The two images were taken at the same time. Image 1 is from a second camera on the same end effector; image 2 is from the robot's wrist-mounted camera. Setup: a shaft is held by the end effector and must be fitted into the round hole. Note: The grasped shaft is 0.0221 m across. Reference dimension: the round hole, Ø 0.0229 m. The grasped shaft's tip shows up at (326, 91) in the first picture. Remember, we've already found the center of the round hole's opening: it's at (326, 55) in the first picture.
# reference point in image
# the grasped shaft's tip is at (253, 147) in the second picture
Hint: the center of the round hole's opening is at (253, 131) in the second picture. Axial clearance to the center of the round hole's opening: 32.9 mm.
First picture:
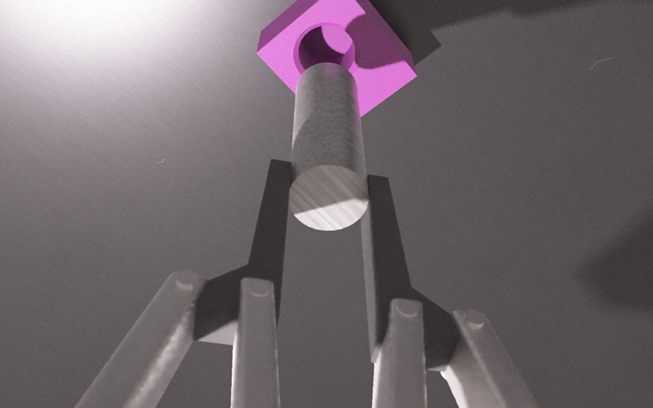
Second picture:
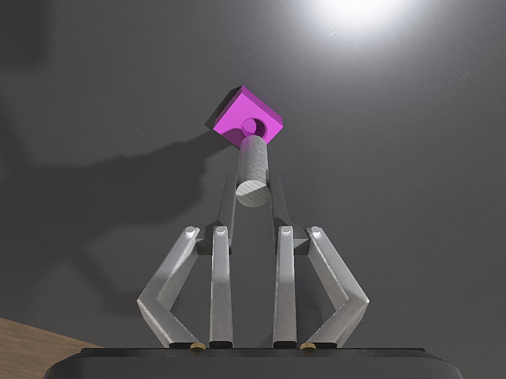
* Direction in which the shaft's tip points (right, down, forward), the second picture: [0.01, -0.58, 0.81]
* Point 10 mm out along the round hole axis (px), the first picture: (326, 65)
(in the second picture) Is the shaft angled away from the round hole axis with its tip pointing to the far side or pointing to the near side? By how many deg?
0°
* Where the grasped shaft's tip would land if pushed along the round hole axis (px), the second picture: (253, 131)
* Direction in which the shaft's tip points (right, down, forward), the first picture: [-0.01, -0.58, 0.81]
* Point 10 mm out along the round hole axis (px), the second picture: (253, 135)
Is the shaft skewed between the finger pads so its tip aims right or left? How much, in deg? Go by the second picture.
0°
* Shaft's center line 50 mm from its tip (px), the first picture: (327, 166)
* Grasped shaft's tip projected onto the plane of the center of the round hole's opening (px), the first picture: (326, 54)
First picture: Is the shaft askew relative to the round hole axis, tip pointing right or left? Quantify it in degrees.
0°
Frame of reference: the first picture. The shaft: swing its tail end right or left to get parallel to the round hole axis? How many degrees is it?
0°
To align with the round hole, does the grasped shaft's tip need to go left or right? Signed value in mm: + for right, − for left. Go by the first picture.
0.1
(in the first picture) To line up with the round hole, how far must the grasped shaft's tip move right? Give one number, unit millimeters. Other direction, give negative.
0.1
